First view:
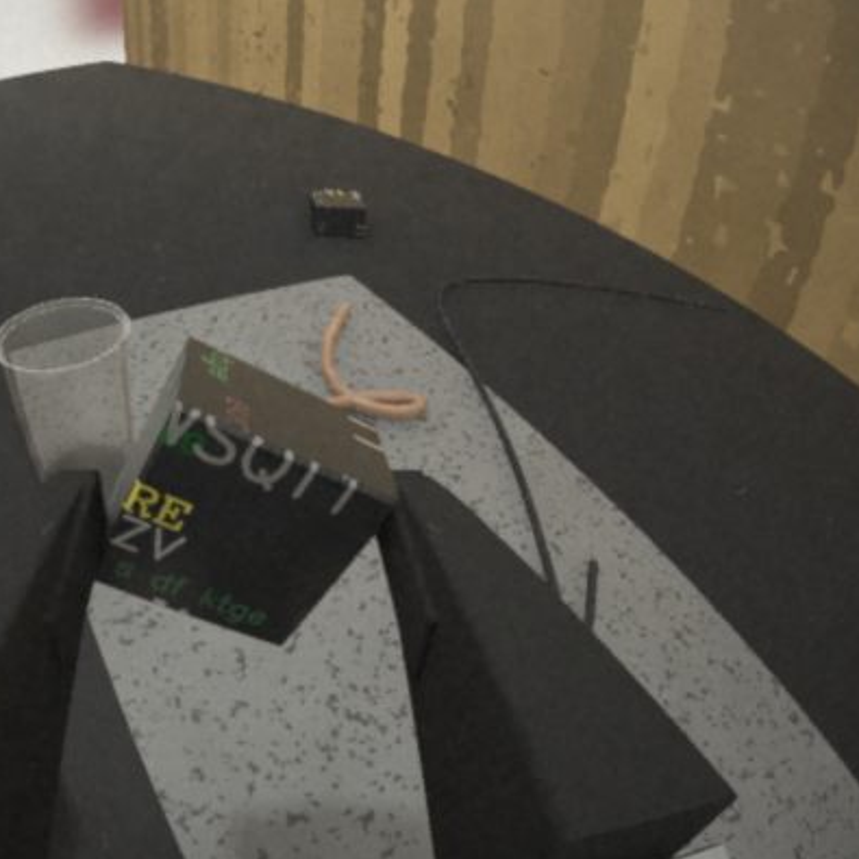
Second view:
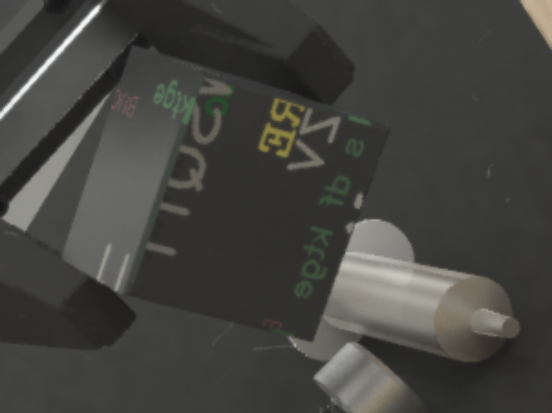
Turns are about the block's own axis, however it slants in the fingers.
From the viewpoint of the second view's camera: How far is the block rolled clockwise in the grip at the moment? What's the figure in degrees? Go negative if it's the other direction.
-27

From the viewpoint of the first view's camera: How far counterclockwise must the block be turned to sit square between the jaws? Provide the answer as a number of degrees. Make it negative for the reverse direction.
27
